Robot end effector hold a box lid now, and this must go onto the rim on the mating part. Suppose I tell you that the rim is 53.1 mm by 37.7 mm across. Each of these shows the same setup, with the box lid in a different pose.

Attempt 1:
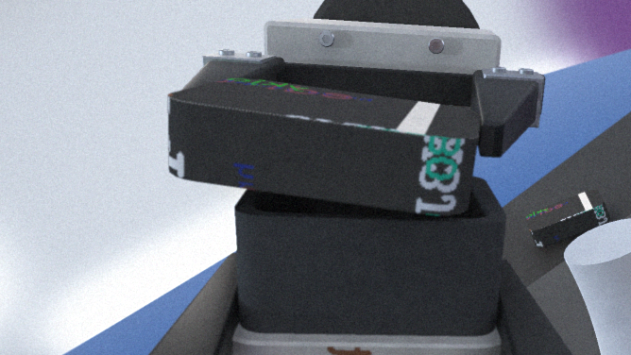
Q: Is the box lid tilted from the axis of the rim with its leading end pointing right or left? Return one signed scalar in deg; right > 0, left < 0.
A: -4
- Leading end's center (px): [334, 172]
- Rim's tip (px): [373, 192]
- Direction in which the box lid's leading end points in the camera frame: [-0.12, 0.93, 0.34]

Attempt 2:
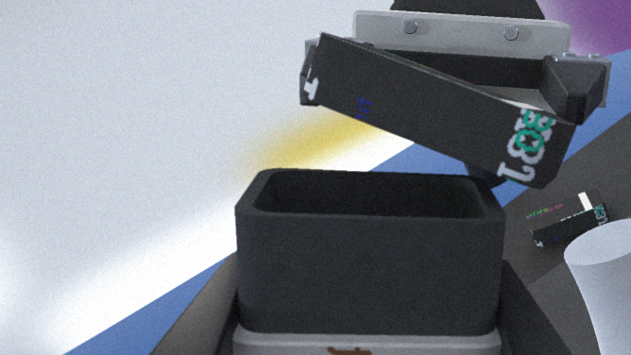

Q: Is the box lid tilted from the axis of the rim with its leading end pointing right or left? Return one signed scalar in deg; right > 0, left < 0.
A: -16

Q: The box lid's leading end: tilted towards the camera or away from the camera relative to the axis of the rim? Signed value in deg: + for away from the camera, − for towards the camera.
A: -3
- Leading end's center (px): [436, 138]
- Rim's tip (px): [373, 192]
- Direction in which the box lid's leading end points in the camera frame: [-0.33, 0.90, 0.27]

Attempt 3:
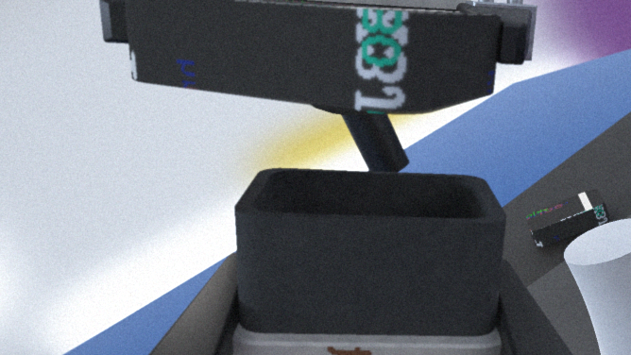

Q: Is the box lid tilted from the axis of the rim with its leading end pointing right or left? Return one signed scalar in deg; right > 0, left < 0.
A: 0

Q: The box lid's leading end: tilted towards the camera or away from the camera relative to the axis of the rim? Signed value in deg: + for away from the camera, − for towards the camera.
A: 0
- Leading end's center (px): [320, 86]
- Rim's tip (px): [373, 192]
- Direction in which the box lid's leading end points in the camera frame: [-0.06, 0.94, 0.35]
